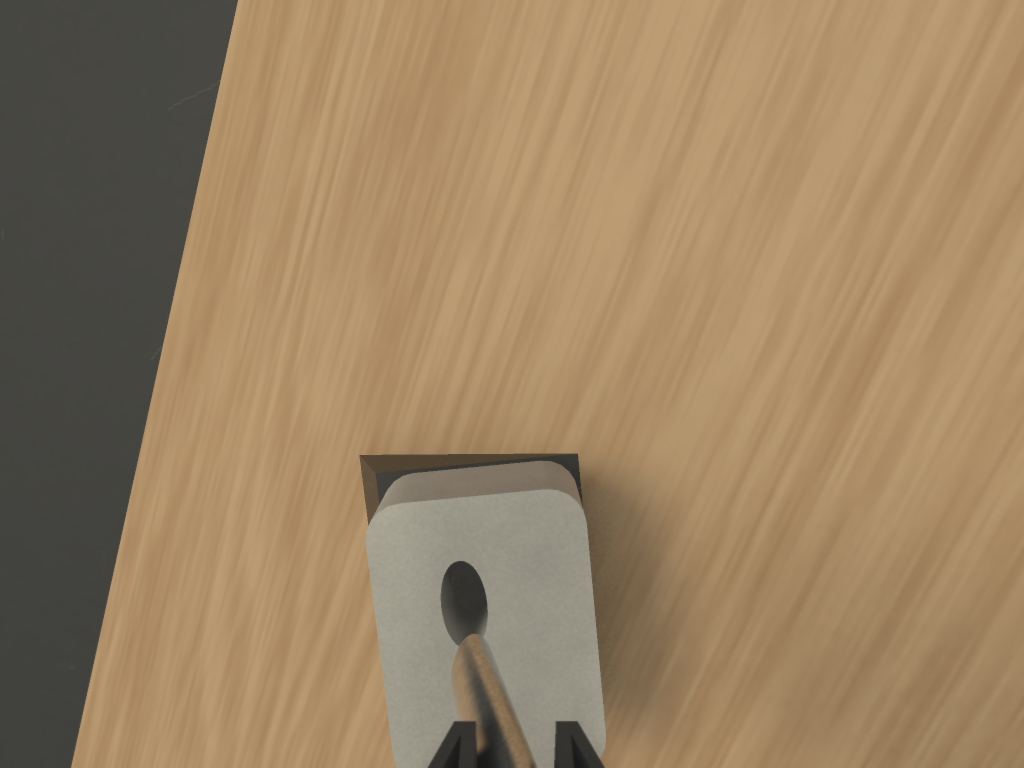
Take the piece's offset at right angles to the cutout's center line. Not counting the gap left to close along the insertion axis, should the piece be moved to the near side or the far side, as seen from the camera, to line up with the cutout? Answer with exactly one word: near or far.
far
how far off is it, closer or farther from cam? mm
closer, 3 mm
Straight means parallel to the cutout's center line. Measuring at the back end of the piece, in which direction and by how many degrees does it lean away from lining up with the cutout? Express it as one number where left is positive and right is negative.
-12°
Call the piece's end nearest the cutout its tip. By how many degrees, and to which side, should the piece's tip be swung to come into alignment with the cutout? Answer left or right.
12 degrees, right
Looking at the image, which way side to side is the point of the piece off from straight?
Left
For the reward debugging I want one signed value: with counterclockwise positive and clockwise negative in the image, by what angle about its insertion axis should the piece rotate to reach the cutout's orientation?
6°
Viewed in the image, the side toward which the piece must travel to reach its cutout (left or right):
Left
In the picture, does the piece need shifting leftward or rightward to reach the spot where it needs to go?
It needs shifting leftward.
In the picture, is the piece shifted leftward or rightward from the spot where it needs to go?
It's shifted rightward.
